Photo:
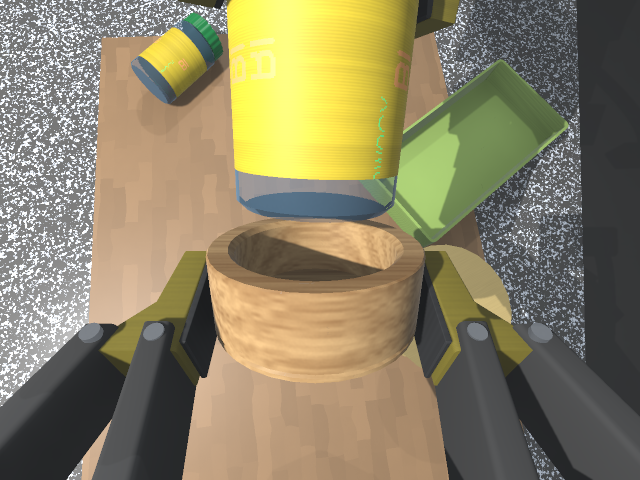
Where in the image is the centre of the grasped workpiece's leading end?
(315, 204)
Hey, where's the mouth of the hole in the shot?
(315, 241)
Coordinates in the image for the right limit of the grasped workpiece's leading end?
(384, 206)
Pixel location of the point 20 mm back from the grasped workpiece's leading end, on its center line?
(318, 129)
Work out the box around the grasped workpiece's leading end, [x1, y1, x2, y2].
[244, 192, 385, 222]
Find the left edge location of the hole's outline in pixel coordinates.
(236, 241)
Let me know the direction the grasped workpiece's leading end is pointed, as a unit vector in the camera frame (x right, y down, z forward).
[-0.04, 0.94, 0.33]
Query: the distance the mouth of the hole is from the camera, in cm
9.3 cm
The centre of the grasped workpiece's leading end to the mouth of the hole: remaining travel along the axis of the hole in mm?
12 mm
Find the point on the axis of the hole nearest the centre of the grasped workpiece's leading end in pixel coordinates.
(315, 203)
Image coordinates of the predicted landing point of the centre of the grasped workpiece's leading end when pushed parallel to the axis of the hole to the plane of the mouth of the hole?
(315, 242)
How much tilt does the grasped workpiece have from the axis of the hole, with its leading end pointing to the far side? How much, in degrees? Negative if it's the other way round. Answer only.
-1
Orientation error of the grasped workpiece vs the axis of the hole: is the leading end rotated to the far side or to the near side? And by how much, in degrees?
near side, 1°
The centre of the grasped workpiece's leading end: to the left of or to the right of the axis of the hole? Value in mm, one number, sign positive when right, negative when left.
0
